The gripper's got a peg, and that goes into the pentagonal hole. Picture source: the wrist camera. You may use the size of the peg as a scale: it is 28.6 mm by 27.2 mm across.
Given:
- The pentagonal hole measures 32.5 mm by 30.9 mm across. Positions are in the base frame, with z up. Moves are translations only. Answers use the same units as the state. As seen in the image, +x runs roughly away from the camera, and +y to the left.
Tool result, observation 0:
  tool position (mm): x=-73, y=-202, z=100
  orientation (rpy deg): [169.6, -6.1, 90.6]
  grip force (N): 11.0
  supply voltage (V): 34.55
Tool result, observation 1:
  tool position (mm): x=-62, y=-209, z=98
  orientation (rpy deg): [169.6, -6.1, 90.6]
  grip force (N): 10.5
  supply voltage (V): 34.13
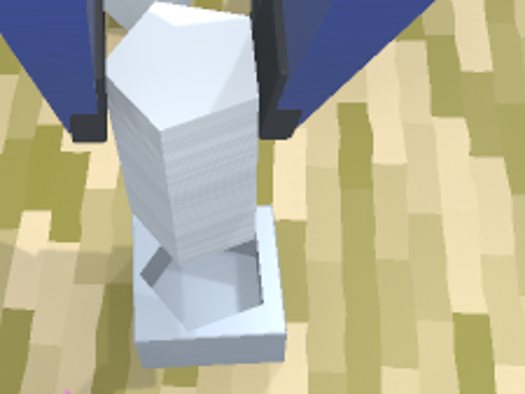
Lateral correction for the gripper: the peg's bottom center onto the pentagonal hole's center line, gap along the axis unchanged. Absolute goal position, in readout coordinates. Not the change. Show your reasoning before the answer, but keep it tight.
Now at x=-62, y=-209, z=98
Move by x=0, y=-1, z=0
x: -62 + 0 = -62
y: -209 - 1 = -210
z: 98 + 0 = 98
Answer: x=-62, y=-210, z=98
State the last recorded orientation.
[169.6, -6.1, 90.6]
